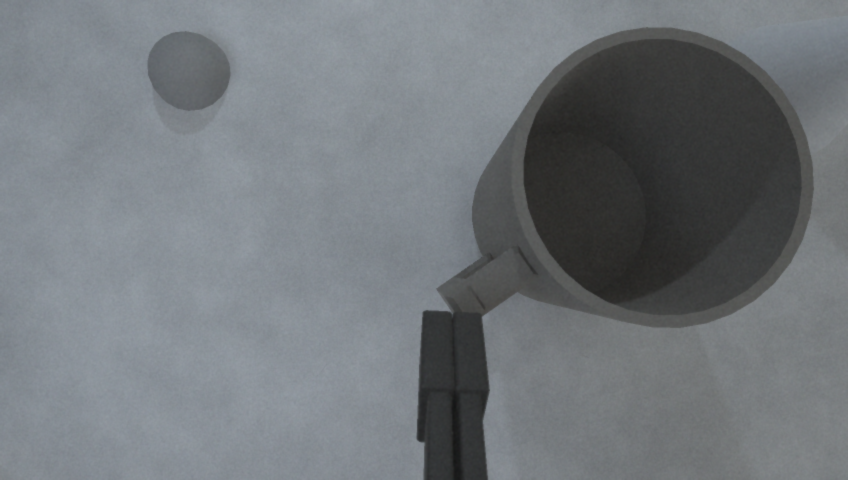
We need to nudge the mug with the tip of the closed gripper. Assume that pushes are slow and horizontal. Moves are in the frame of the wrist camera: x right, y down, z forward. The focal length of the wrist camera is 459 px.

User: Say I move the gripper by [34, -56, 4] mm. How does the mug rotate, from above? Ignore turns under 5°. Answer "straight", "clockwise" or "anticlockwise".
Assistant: clockwise
